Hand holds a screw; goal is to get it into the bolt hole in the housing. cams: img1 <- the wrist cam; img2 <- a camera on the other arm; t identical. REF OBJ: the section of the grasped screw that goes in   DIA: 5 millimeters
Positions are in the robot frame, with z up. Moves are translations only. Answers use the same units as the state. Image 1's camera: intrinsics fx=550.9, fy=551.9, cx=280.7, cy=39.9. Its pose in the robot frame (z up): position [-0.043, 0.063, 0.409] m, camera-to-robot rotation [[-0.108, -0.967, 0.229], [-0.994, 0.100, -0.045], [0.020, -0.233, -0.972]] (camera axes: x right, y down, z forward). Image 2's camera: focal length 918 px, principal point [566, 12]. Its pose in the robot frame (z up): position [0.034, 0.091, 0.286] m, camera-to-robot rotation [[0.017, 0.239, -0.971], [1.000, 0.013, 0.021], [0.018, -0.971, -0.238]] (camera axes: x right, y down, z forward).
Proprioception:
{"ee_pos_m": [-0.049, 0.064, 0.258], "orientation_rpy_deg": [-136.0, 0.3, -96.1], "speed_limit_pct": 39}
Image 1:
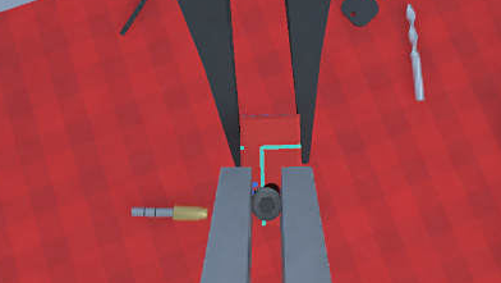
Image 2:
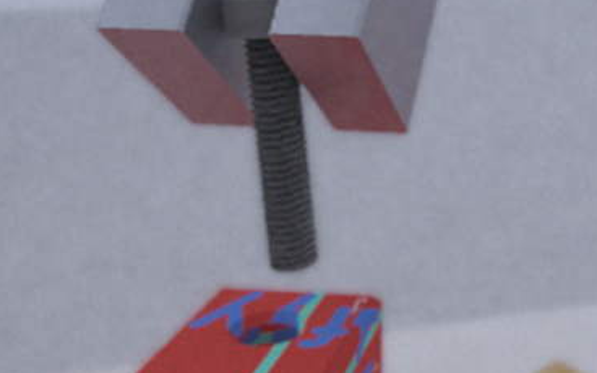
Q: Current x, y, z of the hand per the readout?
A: [-0.049, 0.064, 0.258]
